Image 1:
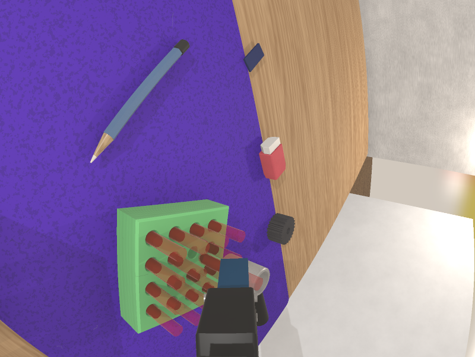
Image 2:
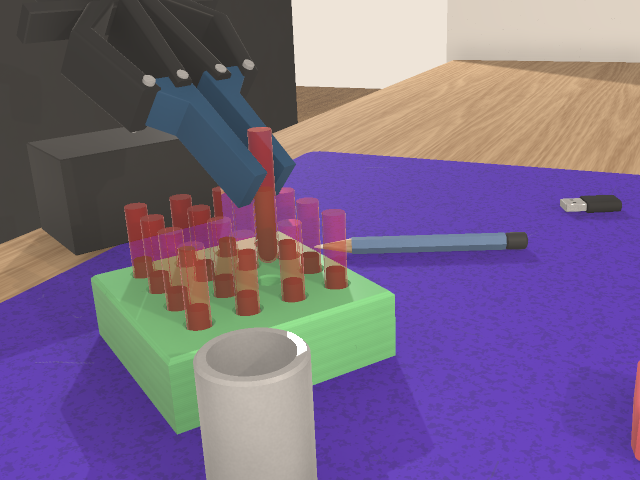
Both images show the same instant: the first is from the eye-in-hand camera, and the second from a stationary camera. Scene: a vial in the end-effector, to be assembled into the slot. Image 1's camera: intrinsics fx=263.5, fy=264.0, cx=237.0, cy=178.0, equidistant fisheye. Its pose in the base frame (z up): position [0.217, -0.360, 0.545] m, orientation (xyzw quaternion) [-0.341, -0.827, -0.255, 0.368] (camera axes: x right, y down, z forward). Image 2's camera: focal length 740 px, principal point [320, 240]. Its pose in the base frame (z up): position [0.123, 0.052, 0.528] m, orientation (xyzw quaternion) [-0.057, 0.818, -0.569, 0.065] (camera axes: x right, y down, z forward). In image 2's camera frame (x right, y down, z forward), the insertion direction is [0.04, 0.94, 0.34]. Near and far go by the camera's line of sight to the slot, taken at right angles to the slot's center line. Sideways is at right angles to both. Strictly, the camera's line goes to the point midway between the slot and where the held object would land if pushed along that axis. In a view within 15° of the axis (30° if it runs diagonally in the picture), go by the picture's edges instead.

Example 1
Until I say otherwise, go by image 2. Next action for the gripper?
It's lined up and straight, so slide it straight in.
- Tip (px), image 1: [200, 256]
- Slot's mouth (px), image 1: [193, 253]
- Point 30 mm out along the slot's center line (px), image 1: [223, 268]
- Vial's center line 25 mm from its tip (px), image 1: [226, 269]
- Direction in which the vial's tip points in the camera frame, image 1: [-0.78, -0.17, 0.60]
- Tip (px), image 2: [268, 262]
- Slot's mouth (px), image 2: [269, 279]
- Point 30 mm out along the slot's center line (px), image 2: [264, 207]
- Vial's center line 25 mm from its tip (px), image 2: [264, 200]
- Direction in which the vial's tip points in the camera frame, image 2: [0.04, 0.94, 0.34]
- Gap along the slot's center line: 7.5 mm
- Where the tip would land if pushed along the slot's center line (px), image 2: [269, 279]
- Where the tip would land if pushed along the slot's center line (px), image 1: [193, 252]
